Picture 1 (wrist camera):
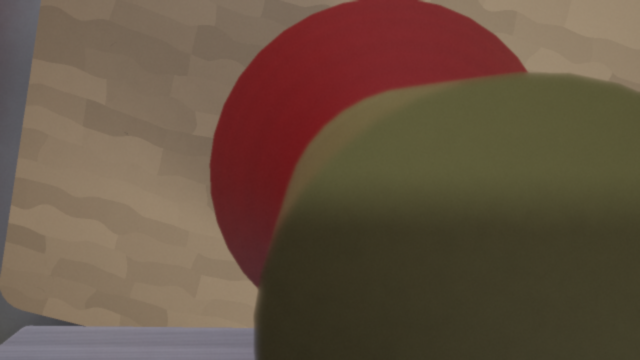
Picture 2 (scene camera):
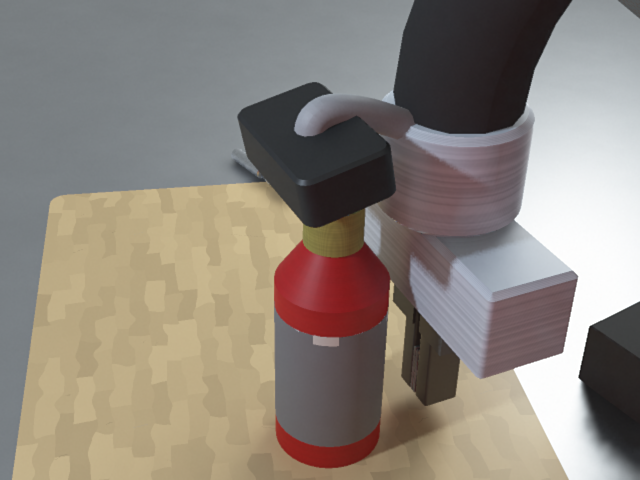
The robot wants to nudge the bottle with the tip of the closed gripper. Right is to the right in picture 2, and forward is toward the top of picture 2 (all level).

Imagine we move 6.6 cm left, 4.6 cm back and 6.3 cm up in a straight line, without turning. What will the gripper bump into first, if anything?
The bottle
